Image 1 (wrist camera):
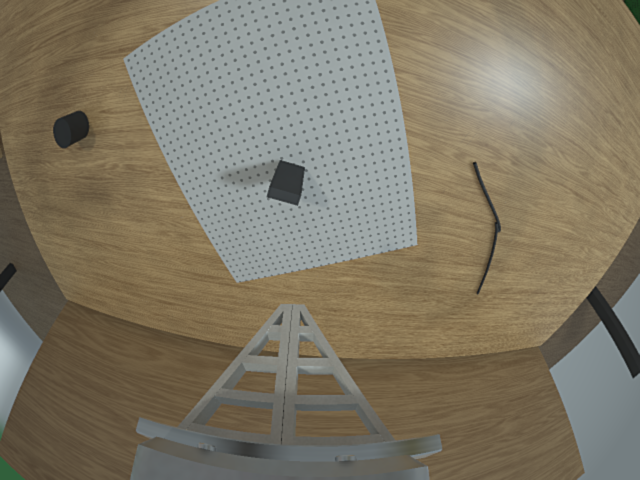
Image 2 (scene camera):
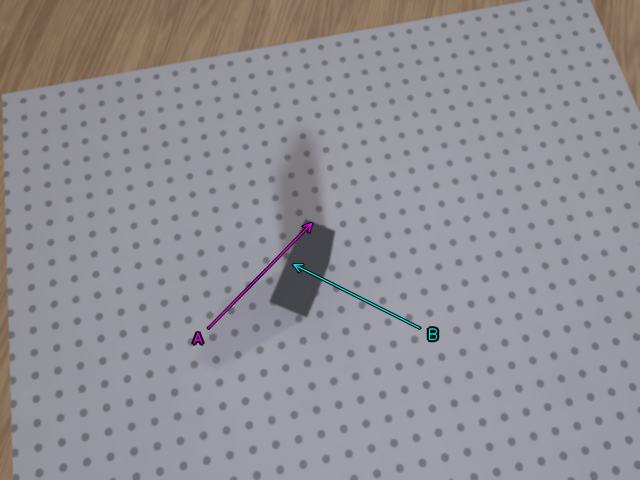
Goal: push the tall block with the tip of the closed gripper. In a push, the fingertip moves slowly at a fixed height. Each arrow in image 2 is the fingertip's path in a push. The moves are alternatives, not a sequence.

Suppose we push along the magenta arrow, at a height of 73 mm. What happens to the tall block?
It starts to tip over.

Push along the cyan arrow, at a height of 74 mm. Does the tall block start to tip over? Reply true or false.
true
